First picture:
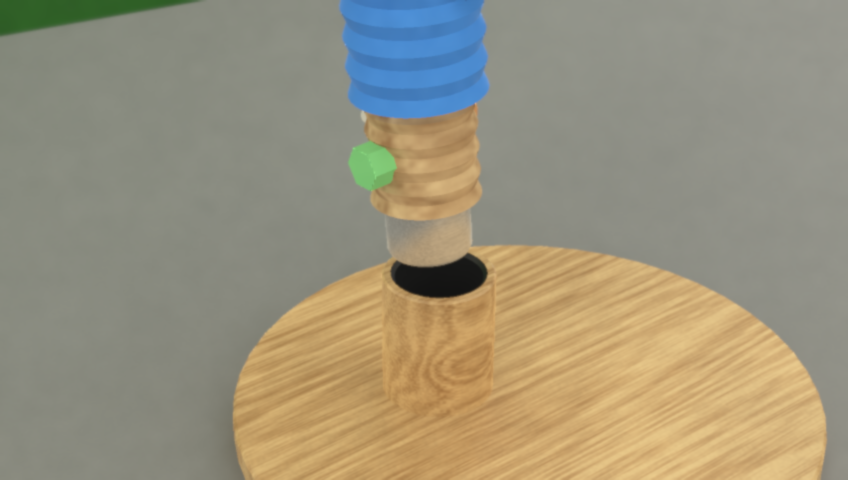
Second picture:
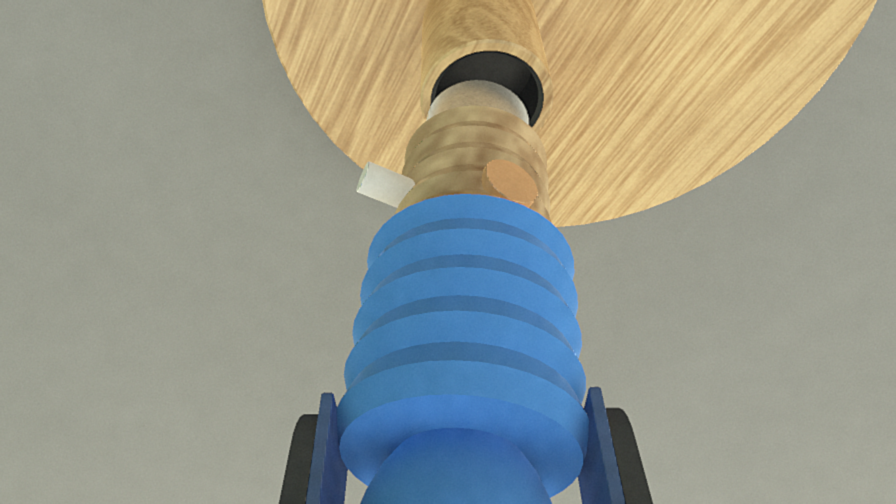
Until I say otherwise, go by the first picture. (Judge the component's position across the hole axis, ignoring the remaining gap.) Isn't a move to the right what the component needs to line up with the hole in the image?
Yes
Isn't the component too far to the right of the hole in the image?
No
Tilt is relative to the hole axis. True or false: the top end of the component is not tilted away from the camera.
False
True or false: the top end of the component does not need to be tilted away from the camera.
True
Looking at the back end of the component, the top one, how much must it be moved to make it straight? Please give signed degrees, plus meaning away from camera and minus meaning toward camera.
-2°
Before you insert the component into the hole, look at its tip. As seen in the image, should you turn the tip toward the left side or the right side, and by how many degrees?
The left side, 4 degrees
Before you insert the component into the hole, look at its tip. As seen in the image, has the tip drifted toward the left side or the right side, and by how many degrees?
The right side, 4 degrees
